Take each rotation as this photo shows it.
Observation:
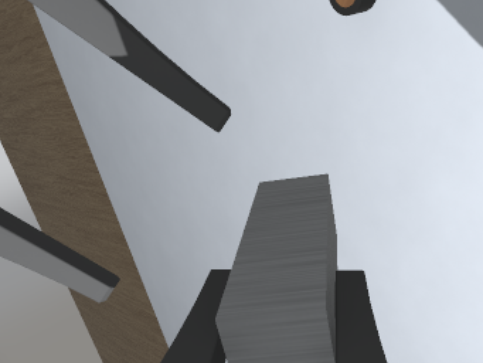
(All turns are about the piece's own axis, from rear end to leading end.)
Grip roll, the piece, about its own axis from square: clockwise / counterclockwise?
Counterclockwise
